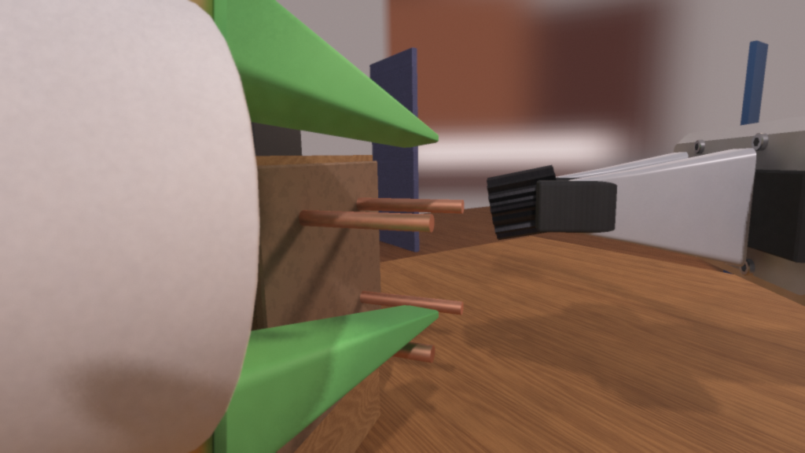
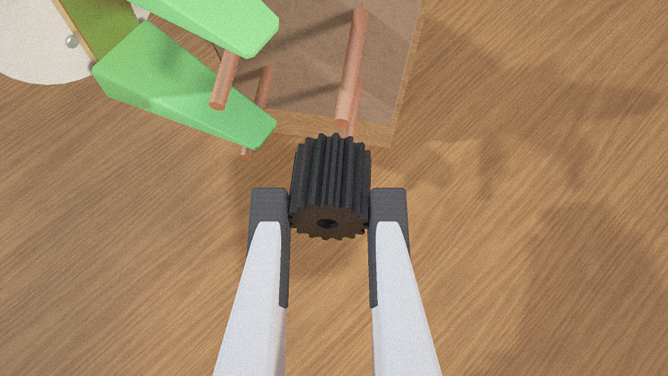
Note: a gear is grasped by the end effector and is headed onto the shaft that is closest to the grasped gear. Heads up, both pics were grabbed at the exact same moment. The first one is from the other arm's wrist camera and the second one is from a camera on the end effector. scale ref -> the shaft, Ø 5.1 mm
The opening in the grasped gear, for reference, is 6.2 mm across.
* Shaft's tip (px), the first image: (462, 206)
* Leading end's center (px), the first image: (492, 209)
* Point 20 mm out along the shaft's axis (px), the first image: (518, 208)
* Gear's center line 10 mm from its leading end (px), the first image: (521, 203)
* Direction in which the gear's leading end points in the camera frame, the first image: [-0.94, 0.17, 0.30]
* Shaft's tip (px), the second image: (341, 123)
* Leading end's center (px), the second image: (333, 156)
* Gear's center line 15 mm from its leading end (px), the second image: (329, 200)
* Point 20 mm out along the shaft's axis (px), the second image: (331, 183)
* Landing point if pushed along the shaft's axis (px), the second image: (339, 123)
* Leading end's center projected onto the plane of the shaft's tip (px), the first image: (462, 208)
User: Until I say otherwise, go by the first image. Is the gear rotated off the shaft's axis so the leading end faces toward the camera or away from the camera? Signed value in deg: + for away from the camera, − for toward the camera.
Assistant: -4
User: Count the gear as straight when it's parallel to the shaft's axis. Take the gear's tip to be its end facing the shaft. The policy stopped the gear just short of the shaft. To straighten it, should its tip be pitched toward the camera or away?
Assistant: Its tip should be pitched away from the camera.
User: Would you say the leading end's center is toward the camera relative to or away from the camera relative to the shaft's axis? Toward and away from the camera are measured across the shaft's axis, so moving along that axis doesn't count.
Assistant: Toward
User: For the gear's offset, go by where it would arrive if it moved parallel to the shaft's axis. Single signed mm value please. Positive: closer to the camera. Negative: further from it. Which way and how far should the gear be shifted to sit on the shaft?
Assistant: -0.7
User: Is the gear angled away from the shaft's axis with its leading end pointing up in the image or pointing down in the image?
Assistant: Down
